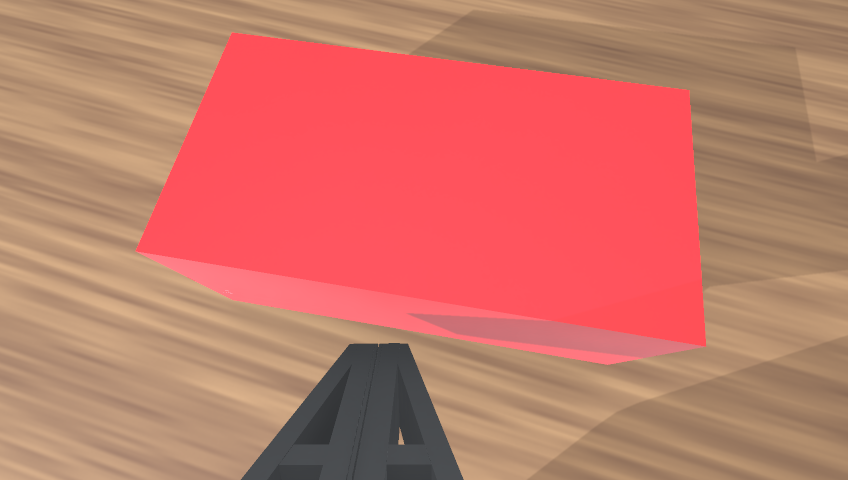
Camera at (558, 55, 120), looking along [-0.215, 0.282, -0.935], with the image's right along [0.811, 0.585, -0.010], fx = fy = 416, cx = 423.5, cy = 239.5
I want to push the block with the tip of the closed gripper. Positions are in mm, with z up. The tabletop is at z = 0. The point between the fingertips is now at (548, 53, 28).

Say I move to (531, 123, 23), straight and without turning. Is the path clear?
No

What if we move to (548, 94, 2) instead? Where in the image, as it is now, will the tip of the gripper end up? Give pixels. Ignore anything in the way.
(475, 260)

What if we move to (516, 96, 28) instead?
(385, 153)

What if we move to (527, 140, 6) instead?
(500, 114)

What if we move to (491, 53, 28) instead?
(192, 227)

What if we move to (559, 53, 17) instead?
(425, 407)
